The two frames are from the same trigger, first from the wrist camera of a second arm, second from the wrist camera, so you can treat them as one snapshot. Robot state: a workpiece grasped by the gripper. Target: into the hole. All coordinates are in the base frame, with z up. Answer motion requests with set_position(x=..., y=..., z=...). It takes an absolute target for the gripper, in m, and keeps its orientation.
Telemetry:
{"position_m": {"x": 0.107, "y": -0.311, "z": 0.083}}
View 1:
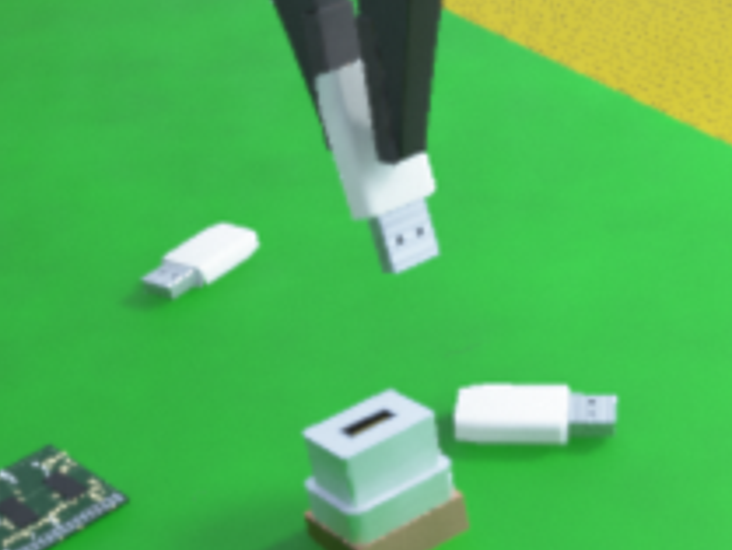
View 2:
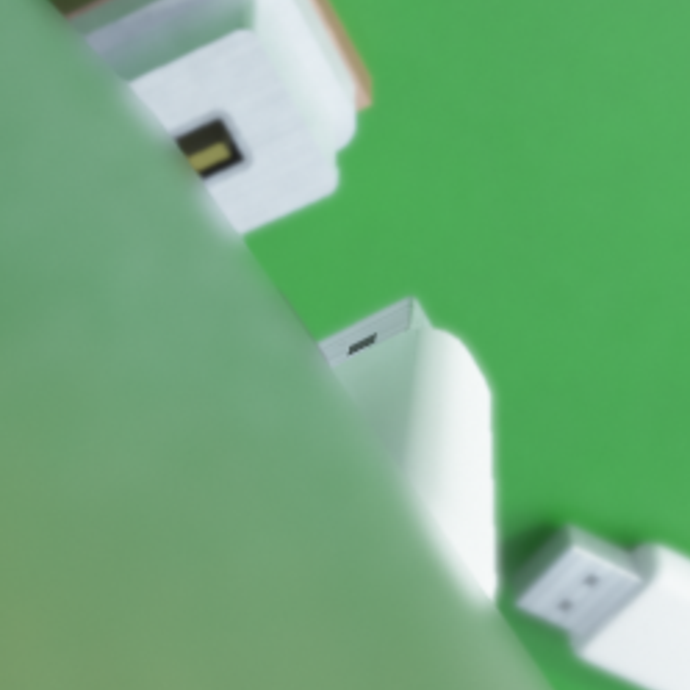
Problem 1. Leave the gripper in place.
set_position(x=0.107, y=-0.311, z=0.083)
